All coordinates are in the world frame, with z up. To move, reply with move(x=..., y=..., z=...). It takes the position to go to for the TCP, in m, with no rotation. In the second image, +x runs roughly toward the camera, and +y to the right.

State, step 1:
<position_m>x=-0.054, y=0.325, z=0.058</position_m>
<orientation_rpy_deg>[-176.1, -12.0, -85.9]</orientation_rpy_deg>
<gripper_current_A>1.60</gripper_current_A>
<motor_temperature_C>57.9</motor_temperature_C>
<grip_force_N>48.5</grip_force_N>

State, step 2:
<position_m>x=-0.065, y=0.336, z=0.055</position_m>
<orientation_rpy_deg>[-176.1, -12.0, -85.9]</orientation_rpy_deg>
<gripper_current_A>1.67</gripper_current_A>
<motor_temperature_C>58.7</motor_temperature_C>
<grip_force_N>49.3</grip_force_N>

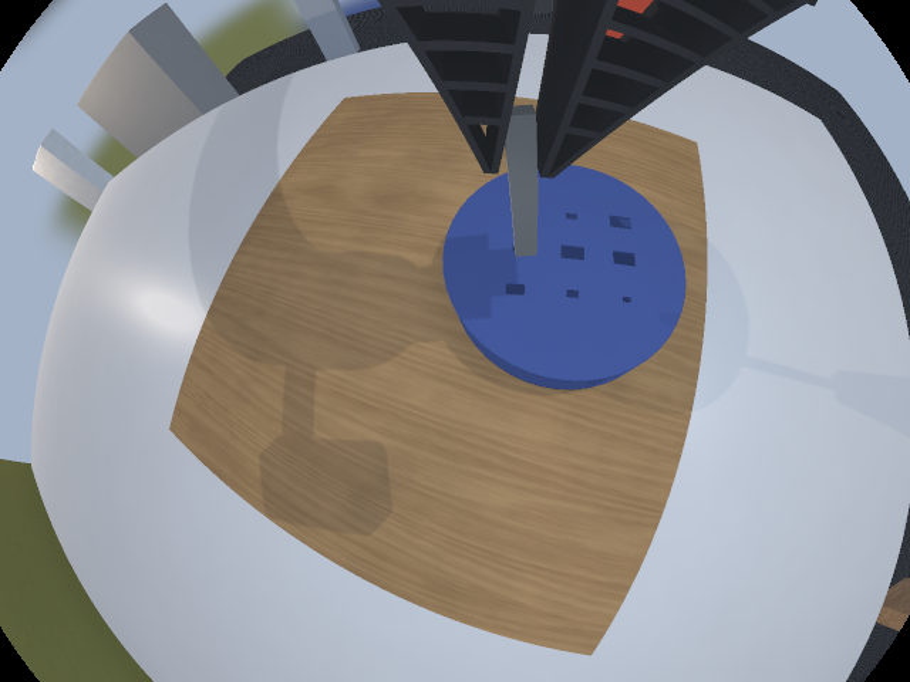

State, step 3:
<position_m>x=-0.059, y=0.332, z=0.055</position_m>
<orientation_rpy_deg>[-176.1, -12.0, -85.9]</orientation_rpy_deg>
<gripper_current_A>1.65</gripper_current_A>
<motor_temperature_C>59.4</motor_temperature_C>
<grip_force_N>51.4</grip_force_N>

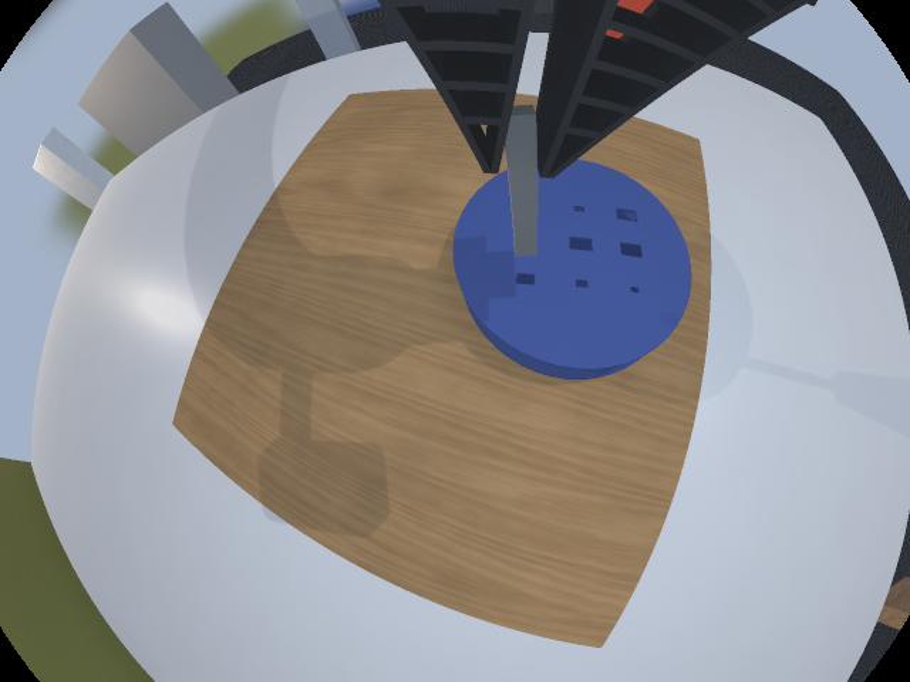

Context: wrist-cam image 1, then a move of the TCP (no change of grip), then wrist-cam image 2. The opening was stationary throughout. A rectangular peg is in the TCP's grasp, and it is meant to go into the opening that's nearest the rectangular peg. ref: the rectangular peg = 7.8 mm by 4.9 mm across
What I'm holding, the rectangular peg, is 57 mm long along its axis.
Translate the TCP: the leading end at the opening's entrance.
move(x=-0.062, y=0.332, z=0.026)
